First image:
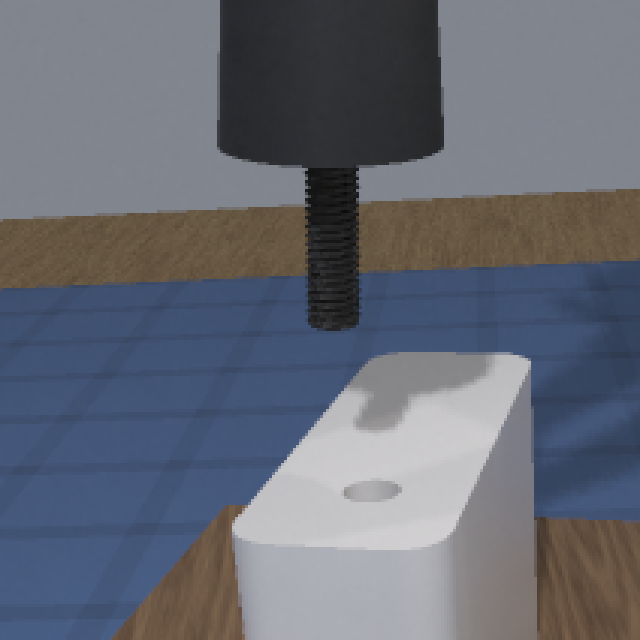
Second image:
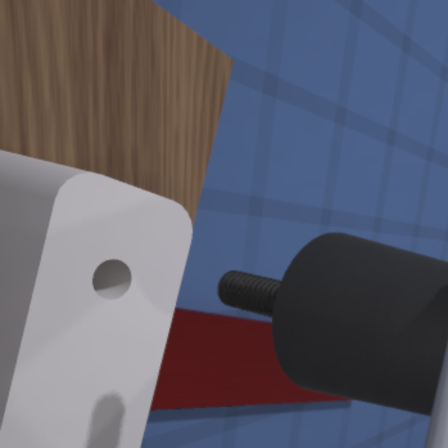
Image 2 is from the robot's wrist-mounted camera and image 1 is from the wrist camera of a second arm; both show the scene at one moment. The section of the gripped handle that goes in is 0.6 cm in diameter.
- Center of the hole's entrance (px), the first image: x=371, y=490
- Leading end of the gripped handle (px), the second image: x=231, y=288
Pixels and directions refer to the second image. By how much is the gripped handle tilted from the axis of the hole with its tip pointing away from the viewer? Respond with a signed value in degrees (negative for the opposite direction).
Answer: 4
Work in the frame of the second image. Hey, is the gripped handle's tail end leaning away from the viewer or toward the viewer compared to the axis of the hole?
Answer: Toward
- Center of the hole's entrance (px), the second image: x=112, y=279
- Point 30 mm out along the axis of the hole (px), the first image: x=354, y=241
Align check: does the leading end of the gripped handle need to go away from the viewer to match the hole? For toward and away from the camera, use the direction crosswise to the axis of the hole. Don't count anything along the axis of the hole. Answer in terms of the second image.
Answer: No
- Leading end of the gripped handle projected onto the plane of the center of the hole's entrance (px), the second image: x=128, y=258
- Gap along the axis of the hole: 2.19 cm
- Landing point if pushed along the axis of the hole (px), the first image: x=347, y=503
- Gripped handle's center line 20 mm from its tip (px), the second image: x=333, y=313
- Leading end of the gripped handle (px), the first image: x=333, y=322
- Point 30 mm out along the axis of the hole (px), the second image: x=258, y=324
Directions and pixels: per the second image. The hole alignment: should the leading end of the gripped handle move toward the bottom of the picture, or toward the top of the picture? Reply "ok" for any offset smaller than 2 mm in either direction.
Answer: Down
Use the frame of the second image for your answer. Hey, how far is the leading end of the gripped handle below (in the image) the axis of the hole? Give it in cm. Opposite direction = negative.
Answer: -0.42
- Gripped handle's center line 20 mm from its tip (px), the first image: x=331, y=141
